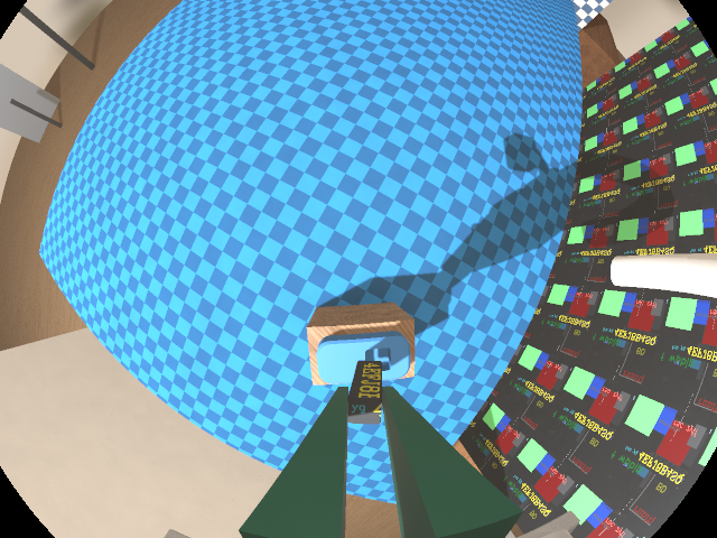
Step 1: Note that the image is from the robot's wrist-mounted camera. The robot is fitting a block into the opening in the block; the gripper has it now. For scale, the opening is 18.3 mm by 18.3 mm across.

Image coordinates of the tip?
(369, 371)
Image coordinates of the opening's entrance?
(378, 360)
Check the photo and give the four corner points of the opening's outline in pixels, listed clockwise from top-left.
(364, 349), (390, 347), (390, 370), (366, 372)
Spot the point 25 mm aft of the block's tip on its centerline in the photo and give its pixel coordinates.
(367, 388)
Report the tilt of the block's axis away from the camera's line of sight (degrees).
24
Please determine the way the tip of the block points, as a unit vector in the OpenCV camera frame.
[0.11, 0.04, 0.99]
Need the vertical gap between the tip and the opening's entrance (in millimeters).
13.2
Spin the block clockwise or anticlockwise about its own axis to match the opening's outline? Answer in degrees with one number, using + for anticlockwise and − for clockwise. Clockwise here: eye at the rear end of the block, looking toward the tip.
4
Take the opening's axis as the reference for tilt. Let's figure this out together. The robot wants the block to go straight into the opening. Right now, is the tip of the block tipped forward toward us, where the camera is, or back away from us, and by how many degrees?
Back away from us, 4 degrees.
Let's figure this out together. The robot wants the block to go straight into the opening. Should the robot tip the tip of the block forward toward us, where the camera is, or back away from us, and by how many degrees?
Forward toward us, 4 degrees.
